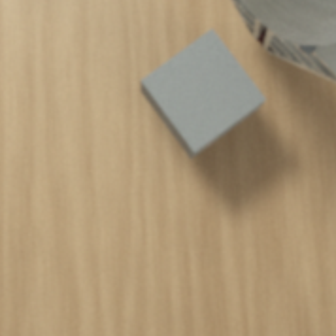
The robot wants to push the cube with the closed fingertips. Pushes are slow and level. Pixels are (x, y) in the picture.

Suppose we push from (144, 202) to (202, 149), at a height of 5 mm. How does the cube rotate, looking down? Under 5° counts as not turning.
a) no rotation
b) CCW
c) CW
b
